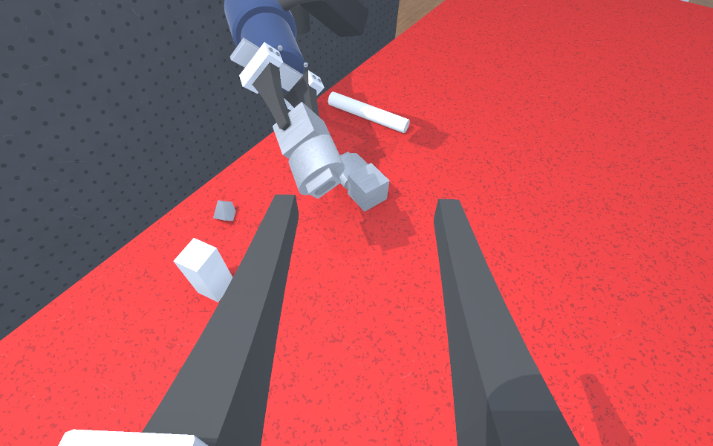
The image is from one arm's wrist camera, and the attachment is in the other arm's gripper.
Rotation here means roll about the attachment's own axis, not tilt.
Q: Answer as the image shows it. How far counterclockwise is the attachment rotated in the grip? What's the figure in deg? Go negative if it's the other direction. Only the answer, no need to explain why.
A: -11.1
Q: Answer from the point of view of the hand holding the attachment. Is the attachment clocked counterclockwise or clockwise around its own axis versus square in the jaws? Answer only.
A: Counterclockwise
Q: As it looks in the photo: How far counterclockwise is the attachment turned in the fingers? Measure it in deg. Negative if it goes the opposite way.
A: -11.1
